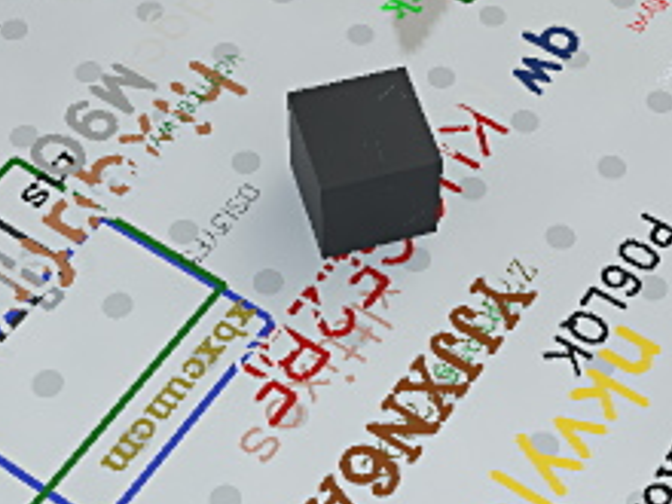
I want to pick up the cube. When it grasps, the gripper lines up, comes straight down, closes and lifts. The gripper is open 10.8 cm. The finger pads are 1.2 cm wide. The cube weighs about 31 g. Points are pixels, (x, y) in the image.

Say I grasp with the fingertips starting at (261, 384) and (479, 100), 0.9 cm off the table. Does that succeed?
No.
